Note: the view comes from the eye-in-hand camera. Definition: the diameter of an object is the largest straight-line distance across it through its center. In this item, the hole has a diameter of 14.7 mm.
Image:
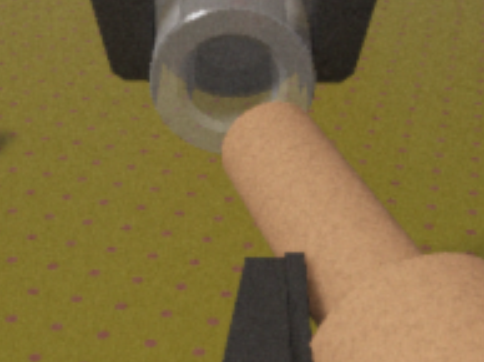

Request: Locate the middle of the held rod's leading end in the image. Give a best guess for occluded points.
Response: (266, 142)
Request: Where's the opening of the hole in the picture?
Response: (232, 84)
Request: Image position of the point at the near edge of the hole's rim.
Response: (231, 41)
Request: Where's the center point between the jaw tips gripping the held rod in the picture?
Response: (417, 290)
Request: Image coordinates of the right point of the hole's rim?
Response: (280, 84)
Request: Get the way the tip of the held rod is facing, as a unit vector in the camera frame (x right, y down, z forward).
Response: [-0.30, -0.46, 0.84]
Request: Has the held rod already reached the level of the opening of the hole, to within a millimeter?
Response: no
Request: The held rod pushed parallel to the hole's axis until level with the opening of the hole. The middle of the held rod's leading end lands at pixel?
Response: (264, 97)
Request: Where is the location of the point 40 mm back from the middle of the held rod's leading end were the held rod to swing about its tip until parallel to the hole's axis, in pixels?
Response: (275, 332)
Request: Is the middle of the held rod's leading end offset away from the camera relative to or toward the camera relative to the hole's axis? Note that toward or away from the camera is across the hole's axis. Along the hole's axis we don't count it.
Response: away
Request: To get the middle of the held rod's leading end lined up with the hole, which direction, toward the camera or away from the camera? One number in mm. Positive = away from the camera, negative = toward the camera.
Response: -2.3
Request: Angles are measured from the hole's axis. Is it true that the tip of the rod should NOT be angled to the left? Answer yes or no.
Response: yes
